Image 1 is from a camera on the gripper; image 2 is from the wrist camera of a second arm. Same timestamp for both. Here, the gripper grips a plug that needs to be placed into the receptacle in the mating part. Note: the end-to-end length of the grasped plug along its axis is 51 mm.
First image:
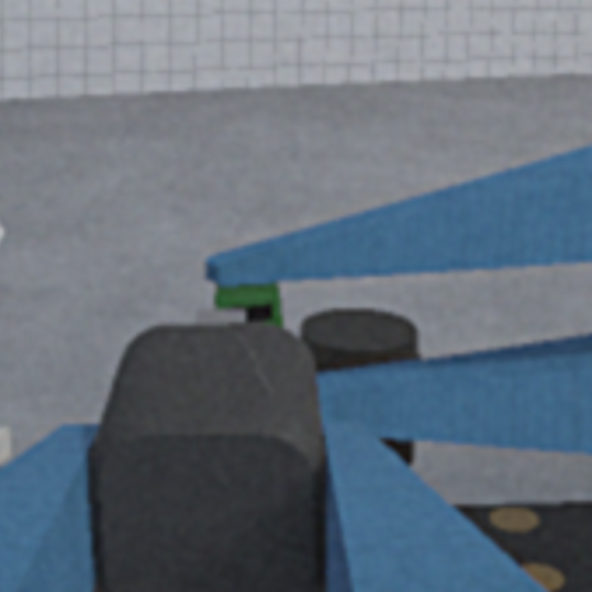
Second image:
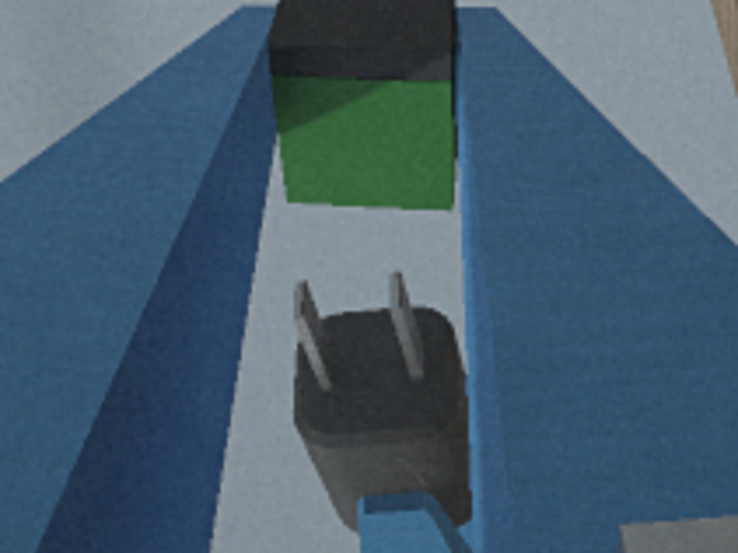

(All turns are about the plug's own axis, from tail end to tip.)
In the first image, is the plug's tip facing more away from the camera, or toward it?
Away

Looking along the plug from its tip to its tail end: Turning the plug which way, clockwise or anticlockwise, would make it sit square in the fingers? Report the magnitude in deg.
0°
